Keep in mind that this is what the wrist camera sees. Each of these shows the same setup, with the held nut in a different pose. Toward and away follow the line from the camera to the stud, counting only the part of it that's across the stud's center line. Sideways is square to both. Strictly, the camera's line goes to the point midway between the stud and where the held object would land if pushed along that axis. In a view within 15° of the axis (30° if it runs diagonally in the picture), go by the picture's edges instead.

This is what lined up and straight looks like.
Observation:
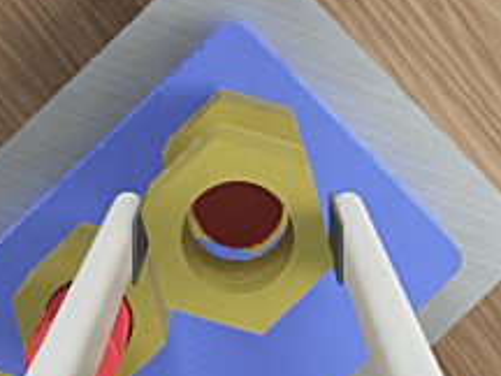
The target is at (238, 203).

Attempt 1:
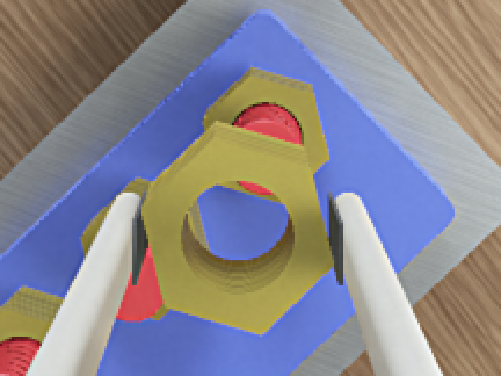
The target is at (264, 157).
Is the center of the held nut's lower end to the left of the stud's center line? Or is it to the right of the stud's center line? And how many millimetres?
left, 4.7 mm

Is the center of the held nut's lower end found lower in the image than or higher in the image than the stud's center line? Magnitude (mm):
higher, 1.2 mm

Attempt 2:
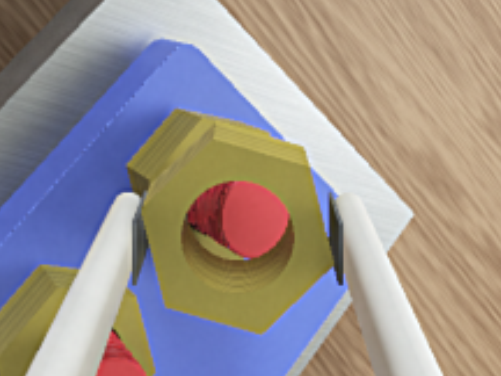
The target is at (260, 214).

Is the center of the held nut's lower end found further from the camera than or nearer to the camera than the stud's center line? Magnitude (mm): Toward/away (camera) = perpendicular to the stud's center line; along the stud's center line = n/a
nearer, 10.0 mm

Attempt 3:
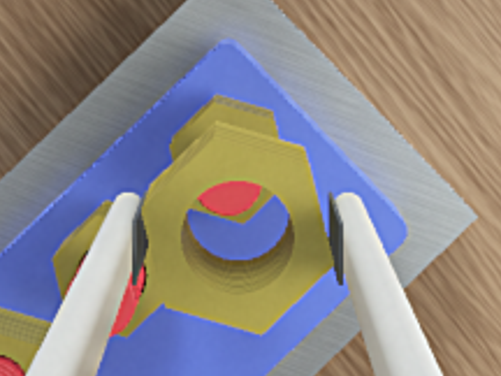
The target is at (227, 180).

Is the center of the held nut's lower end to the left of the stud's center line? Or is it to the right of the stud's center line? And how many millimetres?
right, 4.0 mm

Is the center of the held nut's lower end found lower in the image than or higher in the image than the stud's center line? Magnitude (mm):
higher, 9.4 mm

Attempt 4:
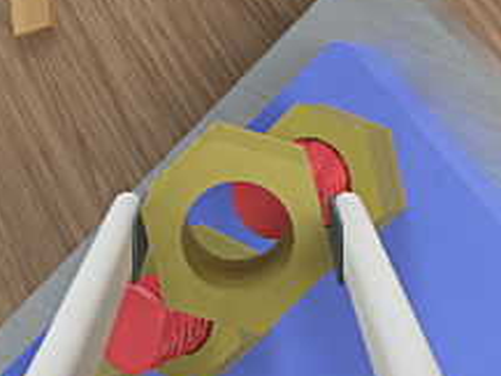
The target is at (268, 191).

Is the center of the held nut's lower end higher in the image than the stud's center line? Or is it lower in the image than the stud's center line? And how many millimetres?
lower, 2.3 mm

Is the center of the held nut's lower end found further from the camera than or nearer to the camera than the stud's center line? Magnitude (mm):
further, 2.7 mm

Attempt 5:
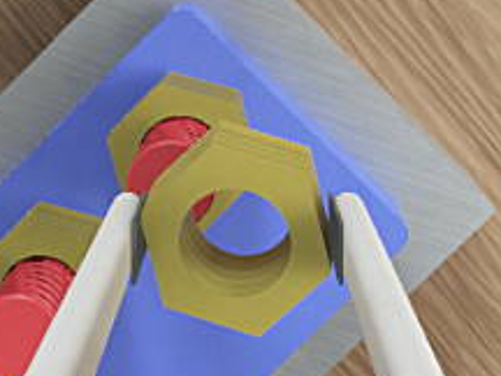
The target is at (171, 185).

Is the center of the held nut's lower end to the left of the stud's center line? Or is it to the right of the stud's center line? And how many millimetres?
right, 15.6 mm

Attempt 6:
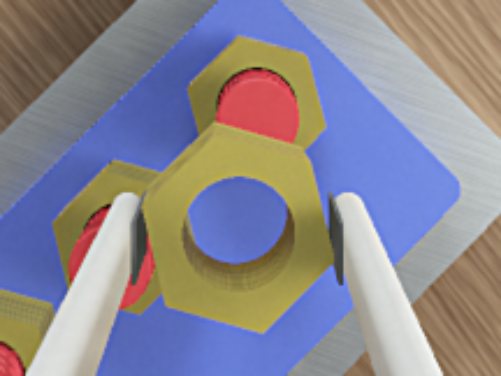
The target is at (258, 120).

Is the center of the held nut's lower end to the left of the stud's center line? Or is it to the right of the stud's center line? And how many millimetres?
left, 4.9 mm

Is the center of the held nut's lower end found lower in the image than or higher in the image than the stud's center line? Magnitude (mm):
lower, 14.6 mm

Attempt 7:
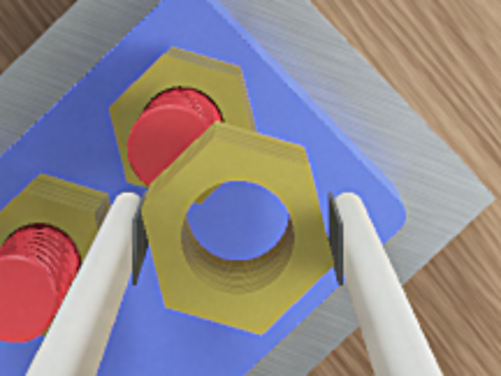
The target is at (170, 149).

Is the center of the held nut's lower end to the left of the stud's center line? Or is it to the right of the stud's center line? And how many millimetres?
right, 17.5 mm

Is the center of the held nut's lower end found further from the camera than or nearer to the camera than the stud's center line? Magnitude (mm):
further, 3.5 mm
